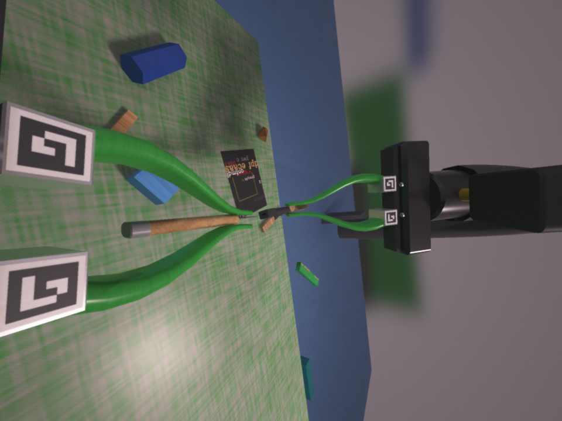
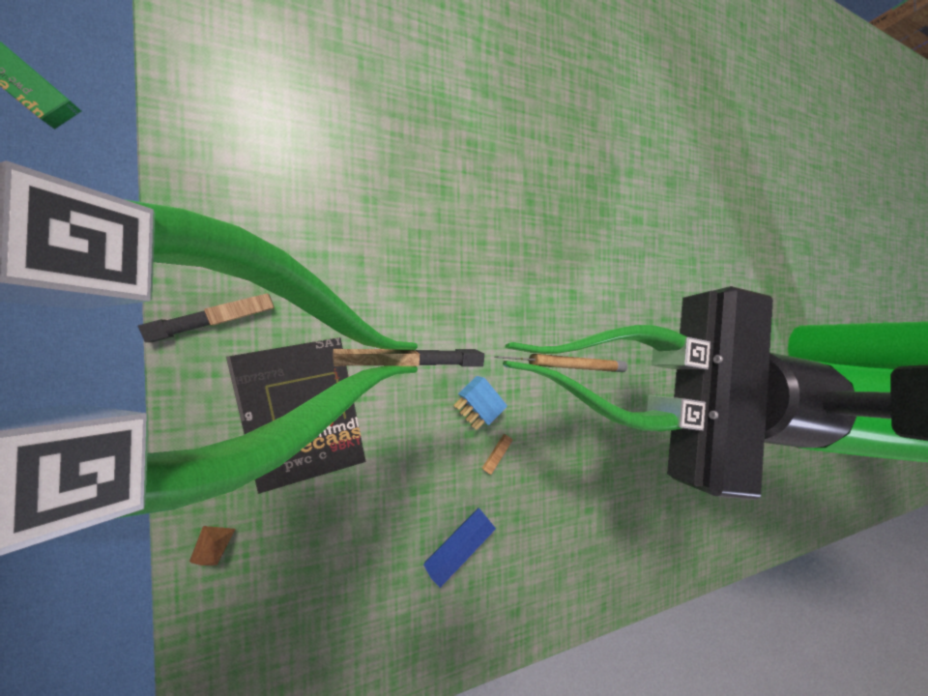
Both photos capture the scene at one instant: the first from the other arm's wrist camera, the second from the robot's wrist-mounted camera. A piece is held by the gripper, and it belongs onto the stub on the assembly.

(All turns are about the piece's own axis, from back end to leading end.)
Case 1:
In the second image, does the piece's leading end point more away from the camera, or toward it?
away
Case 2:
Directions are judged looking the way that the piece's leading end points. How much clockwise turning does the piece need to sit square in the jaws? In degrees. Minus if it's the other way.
-13
